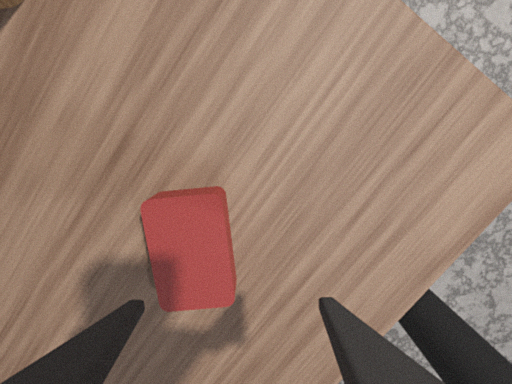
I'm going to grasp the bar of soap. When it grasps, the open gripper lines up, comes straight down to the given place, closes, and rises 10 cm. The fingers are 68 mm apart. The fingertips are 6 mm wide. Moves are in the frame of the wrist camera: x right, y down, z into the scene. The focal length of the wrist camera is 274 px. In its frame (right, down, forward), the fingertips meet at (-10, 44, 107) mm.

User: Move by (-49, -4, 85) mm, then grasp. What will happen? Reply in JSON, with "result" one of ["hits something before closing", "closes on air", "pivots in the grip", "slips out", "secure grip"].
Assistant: {"result": "hits something before closing"}

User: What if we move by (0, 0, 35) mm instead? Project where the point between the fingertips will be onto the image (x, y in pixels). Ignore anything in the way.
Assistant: (237, 276)

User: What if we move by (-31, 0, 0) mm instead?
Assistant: (153, 304)

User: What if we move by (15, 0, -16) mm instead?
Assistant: (273, 324)

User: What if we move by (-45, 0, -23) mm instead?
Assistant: (78, 335)
